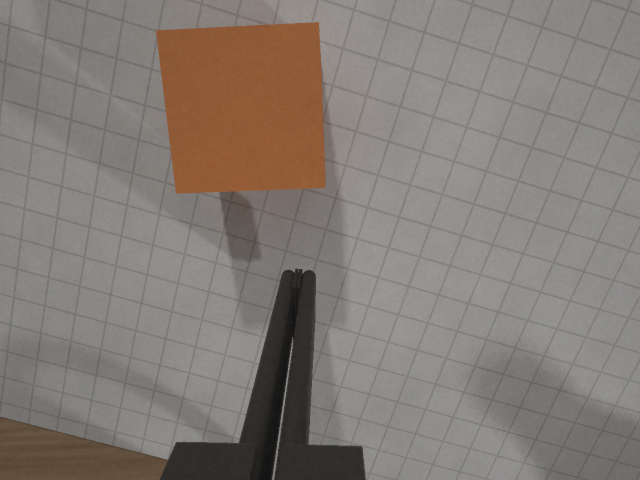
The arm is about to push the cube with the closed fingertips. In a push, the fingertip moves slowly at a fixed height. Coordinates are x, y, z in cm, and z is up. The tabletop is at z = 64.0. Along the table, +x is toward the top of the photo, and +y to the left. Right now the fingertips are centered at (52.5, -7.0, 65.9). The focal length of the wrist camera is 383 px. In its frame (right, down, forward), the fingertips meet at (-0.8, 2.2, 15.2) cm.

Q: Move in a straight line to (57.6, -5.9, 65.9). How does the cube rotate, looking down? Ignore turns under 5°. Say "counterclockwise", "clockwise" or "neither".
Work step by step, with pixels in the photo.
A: The push goes from (299, 294) to (268, 164).
In the photo, it goes mostly up.
The center of mass is at (257, 119).
The push's line passes through the center of mass.
Pushing up, through the center of mass, slides it with almost no turn.
Answer: neither

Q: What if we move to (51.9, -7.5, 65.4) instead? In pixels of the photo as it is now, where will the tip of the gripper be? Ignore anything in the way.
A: (313, 304)

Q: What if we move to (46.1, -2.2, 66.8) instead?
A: (182, 448)
